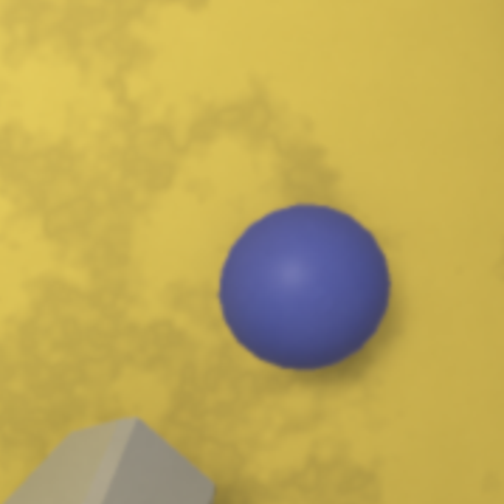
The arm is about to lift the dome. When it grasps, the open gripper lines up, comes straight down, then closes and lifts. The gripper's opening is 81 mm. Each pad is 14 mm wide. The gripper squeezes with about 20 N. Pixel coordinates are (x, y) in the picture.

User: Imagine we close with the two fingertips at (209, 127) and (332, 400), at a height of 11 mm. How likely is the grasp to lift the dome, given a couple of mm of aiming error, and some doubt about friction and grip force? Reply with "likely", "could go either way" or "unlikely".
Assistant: could go either way
